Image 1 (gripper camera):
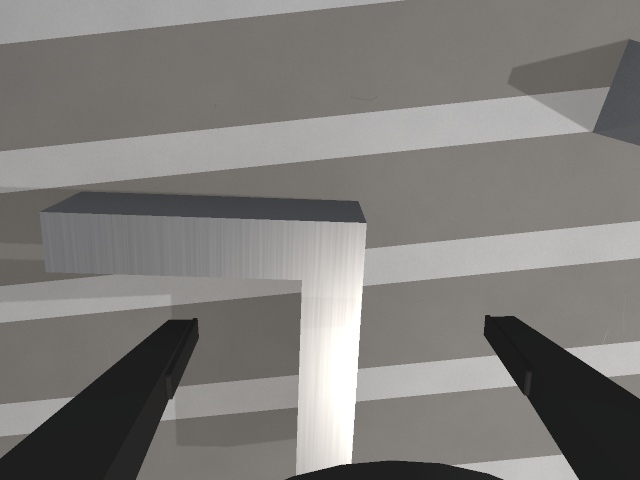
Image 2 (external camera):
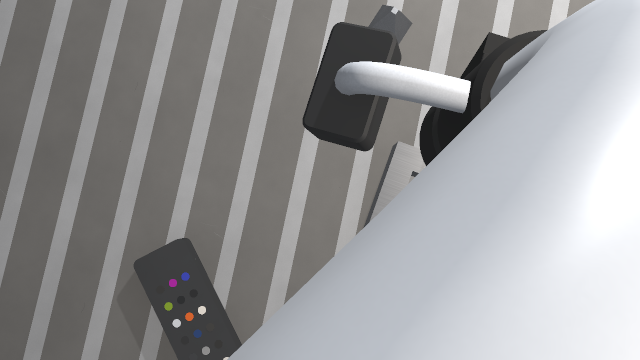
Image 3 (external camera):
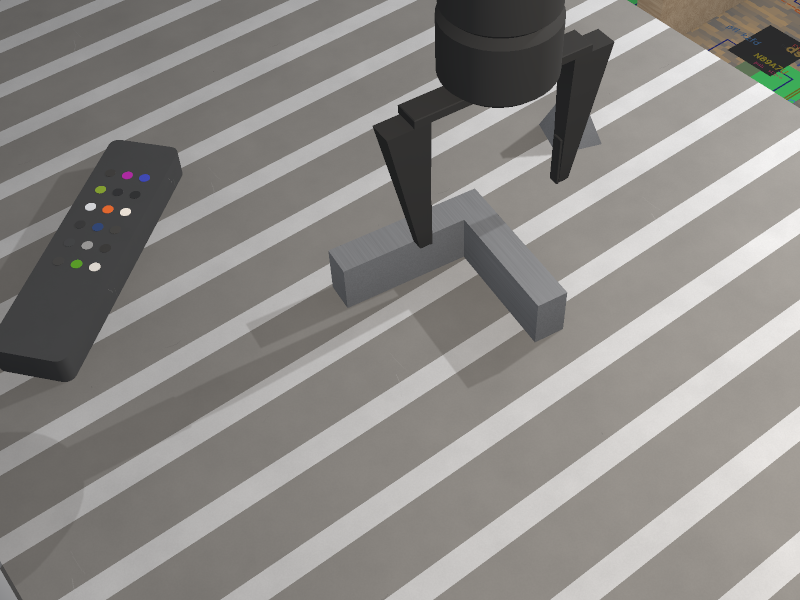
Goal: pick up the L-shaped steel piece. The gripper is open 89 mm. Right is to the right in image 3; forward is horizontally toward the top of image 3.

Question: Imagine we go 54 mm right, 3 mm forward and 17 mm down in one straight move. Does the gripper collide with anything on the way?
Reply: Yes
